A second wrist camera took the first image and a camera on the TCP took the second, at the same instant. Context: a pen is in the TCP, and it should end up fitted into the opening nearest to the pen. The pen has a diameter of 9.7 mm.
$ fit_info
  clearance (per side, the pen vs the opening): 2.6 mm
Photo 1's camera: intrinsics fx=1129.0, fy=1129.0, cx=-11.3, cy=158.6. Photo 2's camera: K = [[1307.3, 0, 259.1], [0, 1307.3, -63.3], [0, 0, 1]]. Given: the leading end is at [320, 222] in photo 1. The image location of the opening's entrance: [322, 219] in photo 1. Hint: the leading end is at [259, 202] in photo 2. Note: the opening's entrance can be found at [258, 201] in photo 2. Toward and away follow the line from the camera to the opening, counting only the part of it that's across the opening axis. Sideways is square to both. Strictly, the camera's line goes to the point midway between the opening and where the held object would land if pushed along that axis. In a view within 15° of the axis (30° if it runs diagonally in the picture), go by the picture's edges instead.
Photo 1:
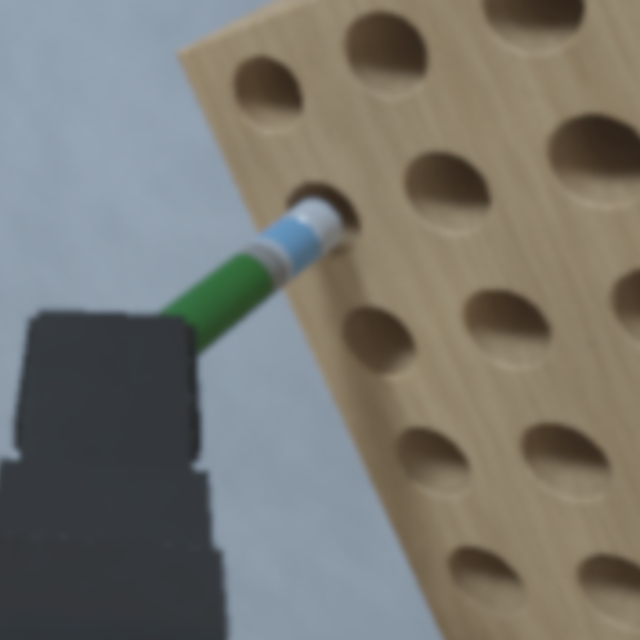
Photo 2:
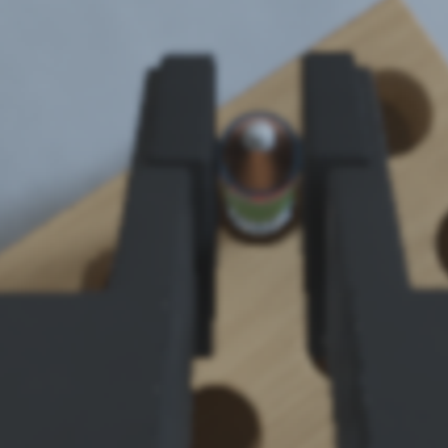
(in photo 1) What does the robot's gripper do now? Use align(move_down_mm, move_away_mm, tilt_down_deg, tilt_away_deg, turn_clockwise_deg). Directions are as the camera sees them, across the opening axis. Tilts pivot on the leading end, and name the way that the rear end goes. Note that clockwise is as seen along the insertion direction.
align(-0.2, 0.2, 0, 0, 0)

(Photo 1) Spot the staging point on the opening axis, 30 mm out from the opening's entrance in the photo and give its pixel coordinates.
[231, 290]

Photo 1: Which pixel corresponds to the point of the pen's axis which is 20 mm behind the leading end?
[261, 268]

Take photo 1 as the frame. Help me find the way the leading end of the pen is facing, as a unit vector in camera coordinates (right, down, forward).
[0.70, -0.37, 0.61]

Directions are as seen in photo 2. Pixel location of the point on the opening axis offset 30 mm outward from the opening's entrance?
[258, 183]

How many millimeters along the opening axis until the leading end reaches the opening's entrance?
1 mm

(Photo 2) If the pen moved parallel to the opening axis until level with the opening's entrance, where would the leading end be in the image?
[259, 203]

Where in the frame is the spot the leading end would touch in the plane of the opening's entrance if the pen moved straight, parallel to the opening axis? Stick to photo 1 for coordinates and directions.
[324, 219]
